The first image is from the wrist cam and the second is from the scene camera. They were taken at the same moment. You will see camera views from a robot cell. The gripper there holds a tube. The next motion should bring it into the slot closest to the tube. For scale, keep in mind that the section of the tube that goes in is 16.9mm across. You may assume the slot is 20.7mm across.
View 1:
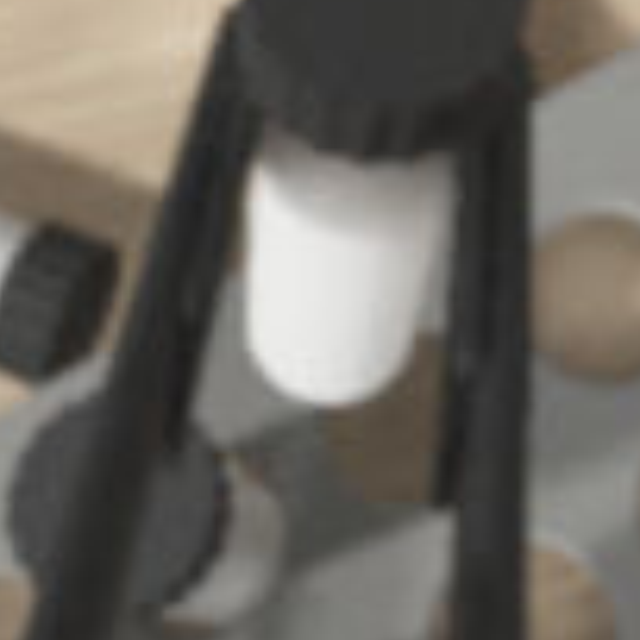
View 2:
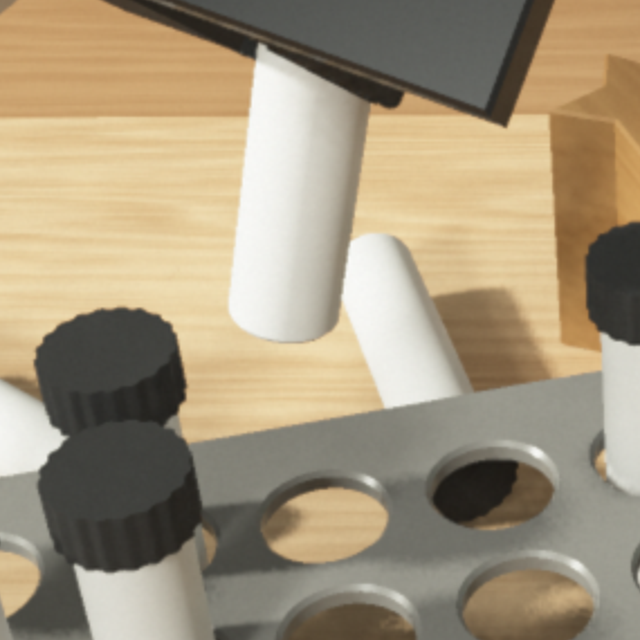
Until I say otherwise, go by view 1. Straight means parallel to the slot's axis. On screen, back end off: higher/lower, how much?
Higher, 8.2°
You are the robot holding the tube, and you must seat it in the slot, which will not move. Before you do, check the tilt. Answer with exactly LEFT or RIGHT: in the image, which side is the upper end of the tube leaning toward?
RIGHT
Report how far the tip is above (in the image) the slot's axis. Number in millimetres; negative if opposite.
4
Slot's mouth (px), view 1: (405,411)
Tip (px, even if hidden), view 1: (332,320)
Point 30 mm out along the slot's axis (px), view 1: (374,368)
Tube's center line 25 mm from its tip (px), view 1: (346,227)
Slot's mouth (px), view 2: (324,514)
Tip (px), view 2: (283,316)
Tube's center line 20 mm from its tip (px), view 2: (298,203)
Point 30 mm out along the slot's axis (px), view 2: (302,370)
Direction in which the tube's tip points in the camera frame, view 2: [-0.20, 0.83, 0.52]
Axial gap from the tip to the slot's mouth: 37 mm
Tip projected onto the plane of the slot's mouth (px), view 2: (312,497)
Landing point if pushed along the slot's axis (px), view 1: (376,381)
